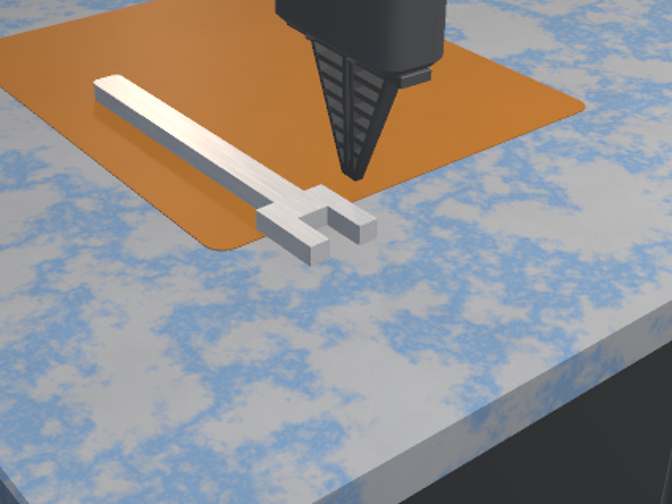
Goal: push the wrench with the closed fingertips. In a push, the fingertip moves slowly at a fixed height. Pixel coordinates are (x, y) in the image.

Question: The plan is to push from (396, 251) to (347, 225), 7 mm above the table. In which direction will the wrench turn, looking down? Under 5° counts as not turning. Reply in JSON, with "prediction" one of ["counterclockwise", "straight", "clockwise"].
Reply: {"prediction": "straight"}
